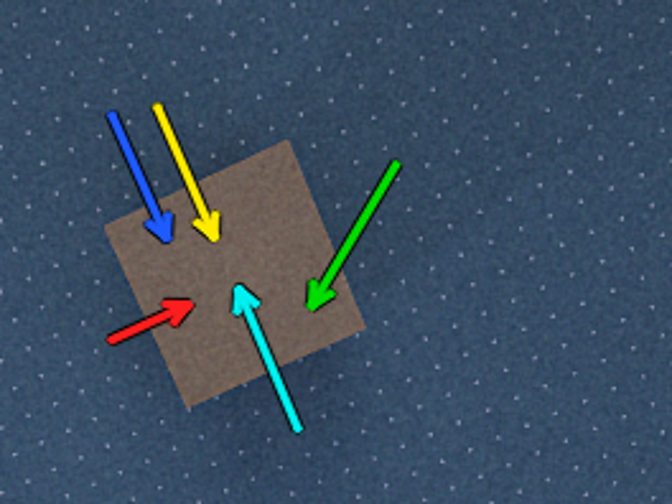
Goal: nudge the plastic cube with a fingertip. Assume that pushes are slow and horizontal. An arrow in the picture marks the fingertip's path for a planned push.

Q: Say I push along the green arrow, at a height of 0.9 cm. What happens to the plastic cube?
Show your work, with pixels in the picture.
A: The push goes from (396, 164) to (312, 305).
In the picture, it goes mostly down.
The center of mass is at (235, 280).
The push's line passes right of the center of mass.
Pushing down, right of the center of mass, turns it clockwise.
Answer: It slides, and turns clockwise by about 45° (seen from above).
